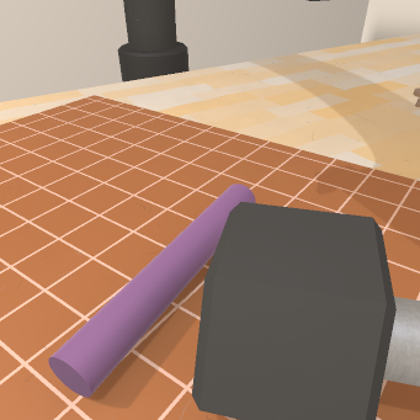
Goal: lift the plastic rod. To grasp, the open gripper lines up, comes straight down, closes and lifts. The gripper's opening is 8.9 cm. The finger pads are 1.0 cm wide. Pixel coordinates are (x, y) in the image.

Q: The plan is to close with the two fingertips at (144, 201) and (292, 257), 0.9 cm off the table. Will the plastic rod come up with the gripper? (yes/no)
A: yes
